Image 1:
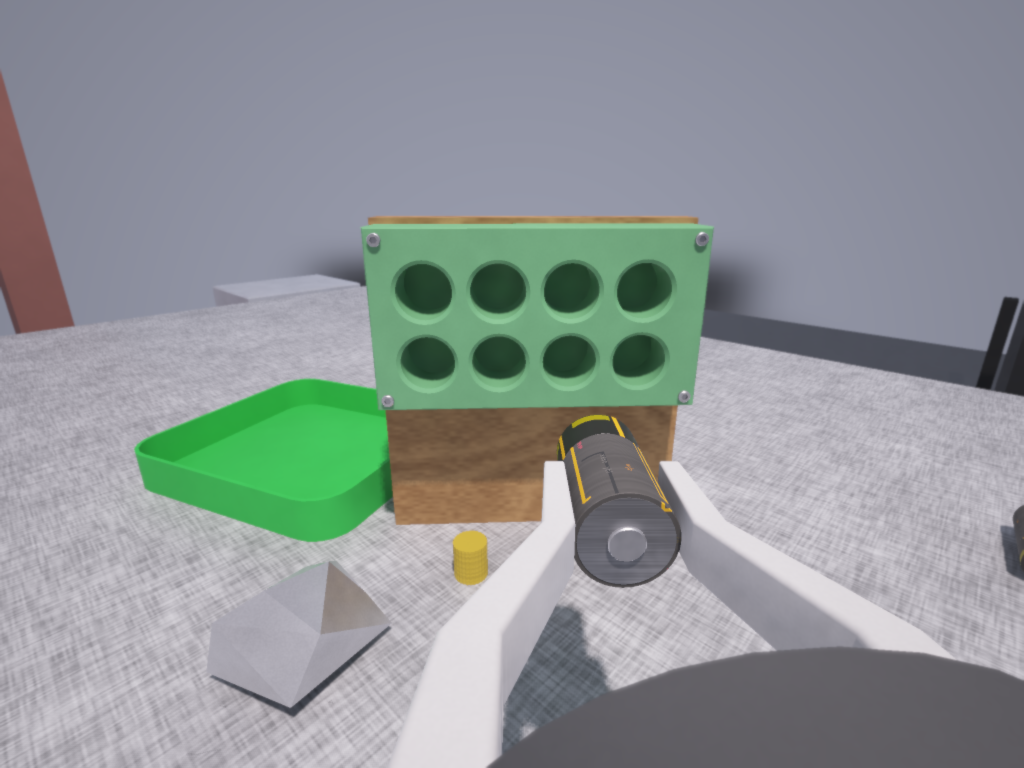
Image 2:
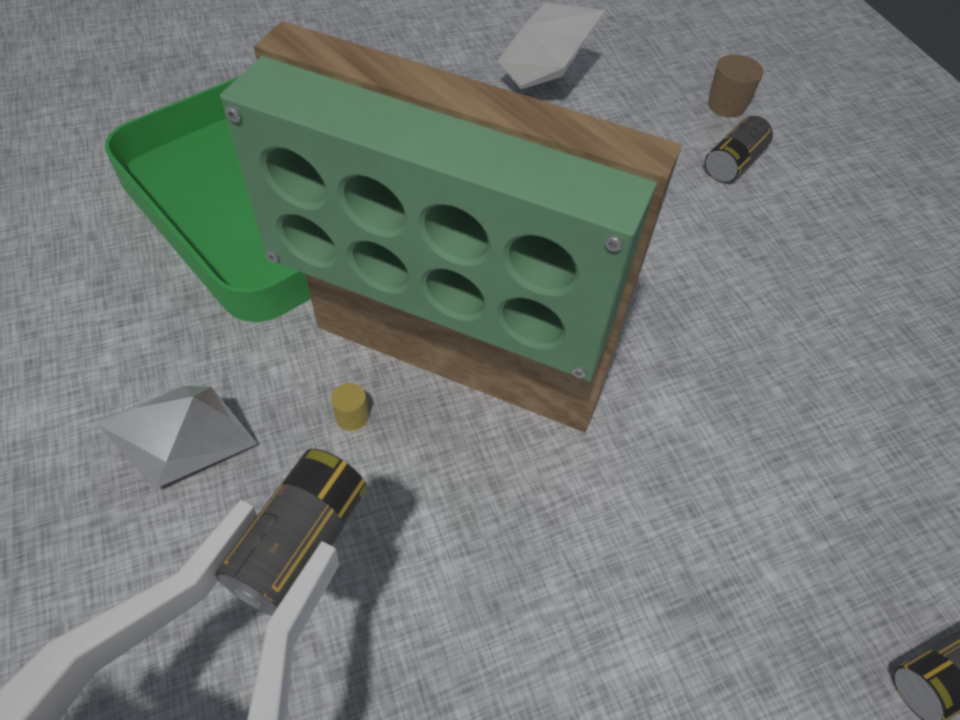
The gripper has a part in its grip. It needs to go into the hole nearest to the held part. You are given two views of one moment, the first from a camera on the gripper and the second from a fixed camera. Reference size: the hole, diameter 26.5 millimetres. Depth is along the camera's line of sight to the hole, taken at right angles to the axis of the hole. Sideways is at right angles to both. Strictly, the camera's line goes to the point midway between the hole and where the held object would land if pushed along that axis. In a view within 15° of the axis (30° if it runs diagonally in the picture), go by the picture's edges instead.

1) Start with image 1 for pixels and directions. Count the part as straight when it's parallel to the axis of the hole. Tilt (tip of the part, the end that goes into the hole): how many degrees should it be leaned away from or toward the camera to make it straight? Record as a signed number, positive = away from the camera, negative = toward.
-3.5°
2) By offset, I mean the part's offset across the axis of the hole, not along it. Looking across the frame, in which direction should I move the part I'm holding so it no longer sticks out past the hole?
To the right.
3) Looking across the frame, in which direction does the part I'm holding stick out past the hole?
To the left.
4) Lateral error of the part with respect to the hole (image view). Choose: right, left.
Left
